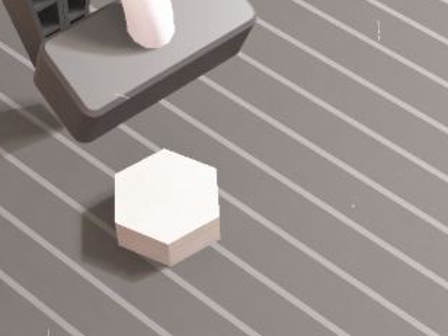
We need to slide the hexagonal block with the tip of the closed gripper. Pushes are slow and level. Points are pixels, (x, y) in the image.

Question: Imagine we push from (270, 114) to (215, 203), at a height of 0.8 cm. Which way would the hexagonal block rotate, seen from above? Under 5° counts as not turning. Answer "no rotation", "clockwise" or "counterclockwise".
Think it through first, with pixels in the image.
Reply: In the image, it goes mostly down.
The center of mass is at (167, 206).
The push's line passes right of the center of mass.
Pushing down, right of the center of mass, turns it clockwise.
Answer: clockwise
